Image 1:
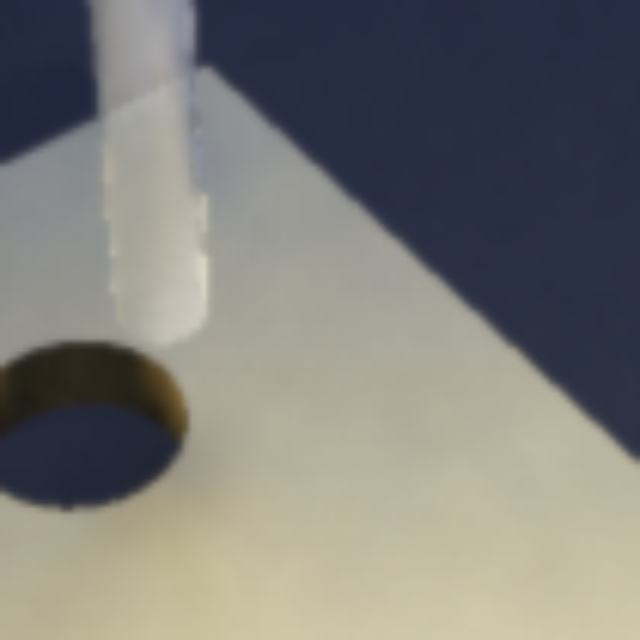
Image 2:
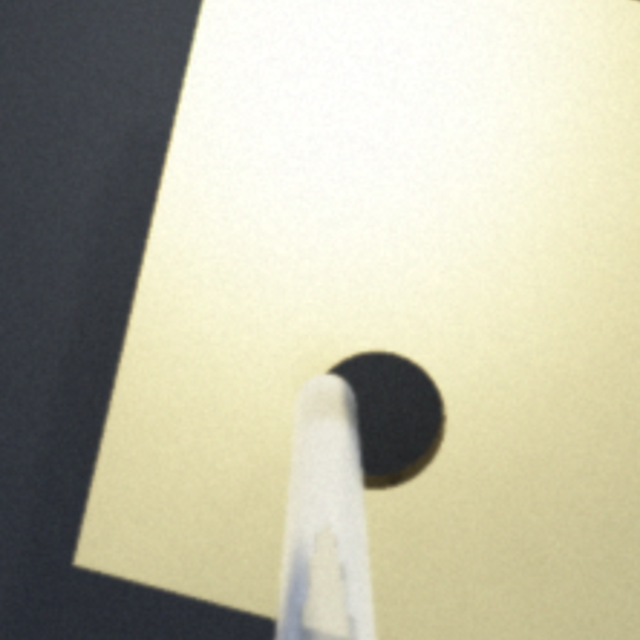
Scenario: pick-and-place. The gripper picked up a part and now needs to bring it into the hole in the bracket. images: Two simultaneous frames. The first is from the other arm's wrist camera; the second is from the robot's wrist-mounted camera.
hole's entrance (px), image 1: (77, 422)
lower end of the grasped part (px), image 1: (162, 308)
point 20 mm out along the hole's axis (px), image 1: (56, 215)
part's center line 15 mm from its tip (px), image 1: (151, 145)
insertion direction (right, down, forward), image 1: [-0.02, 0.72, 0.69]
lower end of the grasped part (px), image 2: (325, 404)
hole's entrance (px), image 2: (376, 421)
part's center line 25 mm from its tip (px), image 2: (325, 457)
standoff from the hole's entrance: 9.0 mm
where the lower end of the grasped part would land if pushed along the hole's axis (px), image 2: (326, 388)
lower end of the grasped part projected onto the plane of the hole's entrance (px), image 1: (167, 398)

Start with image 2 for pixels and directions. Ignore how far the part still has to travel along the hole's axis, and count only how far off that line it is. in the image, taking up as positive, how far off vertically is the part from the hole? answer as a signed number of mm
+3.5 mm

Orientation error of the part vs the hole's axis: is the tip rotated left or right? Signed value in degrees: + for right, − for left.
0

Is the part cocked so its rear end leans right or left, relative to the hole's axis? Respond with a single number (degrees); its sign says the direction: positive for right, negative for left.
0

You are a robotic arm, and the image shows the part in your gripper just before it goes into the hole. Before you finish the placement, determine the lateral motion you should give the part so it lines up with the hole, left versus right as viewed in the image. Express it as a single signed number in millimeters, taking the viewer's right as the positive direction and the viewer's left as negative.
+5.4 mm

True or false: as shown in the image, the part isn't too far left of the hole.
False

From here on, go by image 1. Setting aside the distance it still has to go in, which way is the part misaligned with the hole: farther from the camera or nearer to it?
Farther

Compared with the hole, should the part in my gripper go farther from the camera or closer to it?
It should go closer to the camera.
